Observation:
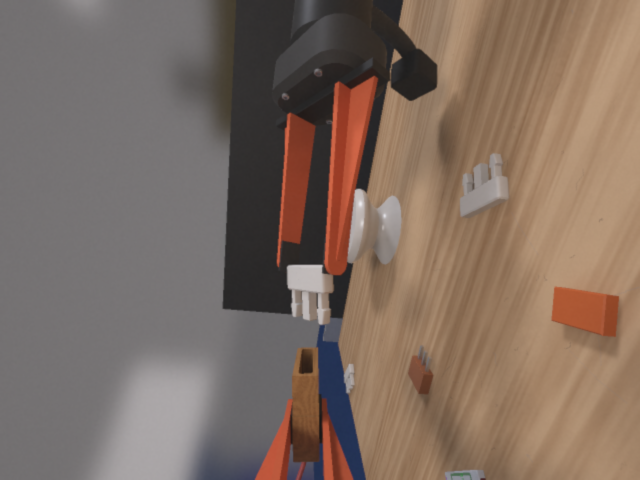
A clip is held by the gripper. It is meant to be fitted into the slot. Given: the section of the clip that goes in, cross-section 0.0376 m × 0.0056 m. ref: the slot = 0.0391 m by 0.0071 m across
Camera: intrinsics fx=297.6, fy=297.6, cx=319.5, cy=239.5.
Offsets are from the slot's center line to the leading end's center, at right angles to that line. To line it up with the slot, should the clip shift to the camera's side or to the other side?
the camera's side

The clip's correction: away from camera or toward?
Toward the camera.

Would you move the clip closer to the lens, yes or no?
Yes

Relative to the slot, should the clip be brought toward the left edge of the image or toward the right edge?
It should be brought toward the left edge.
